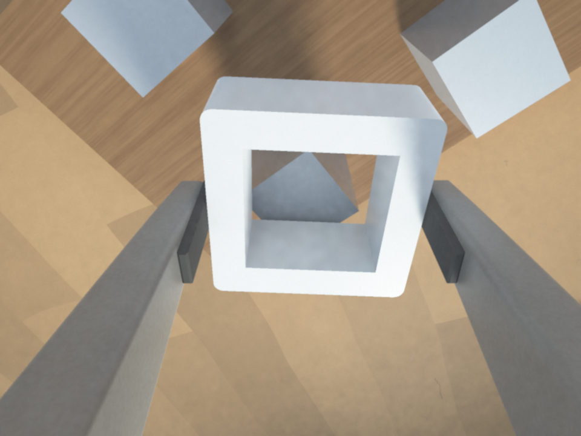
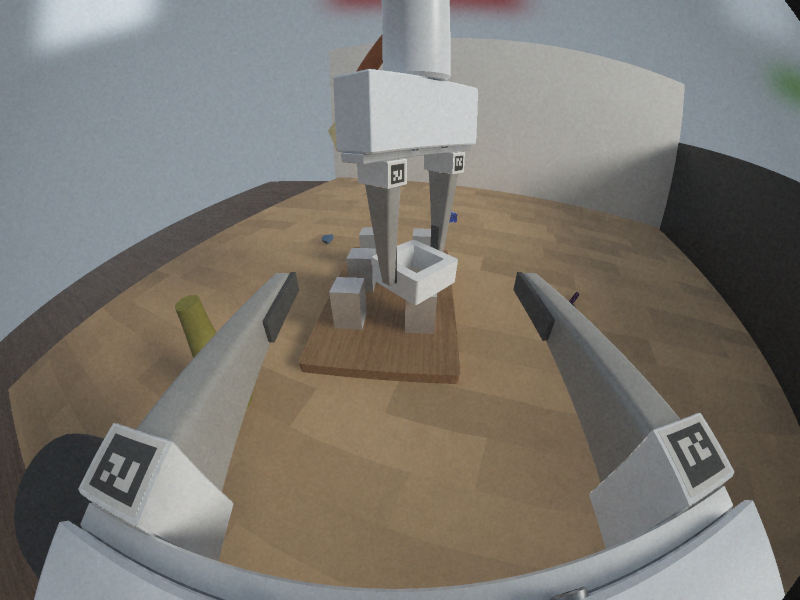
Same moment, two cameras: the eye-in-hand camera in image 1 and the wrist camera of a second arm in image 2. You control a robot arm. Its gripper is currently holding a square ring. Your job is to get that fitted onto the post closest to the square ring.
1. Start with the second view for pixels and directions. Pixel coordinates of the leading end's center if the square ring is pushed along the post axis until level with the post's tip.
[413, 281]
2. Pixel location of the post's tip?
[421, 288]
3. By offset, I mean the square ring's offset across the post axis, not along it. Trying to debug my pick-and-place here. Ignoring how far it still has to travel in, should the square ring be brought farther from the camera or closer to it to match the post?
Closer
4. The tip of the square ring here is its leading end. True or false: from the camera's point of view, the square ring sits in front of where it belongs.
False
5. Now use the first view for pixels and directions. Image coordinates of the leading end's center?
[312, 172]
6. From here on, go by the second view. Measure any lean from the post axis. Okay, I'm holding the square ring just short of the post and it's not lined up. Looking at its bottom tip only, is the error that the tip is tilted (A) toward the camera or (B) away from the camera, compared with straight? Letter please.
B
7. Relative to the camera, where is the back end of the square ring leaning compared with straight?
Toward the camera
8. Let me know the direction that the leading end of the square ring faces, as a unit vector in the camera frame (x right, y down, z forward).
[-0.02, 0.81, 0.58]
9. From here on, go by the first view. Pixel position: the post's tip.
[300, 204]
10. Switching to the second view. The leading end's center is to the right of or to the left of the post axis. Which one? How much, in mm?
left, 6.7 mm
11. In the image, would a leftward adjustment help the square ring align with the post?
No
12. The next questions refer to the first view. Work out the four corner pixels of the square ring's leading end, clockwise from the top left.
[215, 75], [424, 85], [388, 247], [224, 240]
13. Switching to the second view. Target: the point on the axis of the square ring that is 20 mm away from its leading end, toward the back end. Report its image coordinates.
[415, 259]
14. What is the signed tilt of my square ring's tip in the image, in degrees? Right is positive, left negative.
-2.0°
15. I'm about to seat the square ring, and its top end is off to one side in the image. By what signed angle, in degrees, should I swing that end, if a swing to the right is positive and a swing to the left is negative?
-2.0°
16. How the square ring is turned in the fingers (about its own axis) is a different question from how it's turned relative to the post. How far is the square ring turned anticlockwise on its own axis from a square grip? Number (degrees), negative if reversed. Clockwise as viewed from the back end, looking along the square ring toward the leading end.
-2.8
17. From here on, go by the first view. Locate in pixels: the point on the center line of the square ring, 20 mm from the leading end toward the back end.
[315, 213]
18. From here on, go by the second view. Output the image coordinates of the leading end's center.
[413, 280]
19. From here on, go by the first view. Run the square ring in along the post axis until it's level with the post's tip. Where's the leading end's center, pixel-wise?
[312, 170]
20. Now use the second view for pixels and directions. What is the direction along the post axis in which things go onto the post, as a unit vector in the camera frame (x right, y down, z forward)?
[0.01, 0.83, 0.55]
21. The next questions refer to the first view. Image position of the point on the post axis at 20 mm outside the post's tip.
[301, 244]
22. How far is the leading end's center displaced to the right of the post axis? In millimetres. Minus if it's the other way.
4.0
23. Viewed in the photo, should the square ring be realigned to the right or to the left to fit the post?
Left
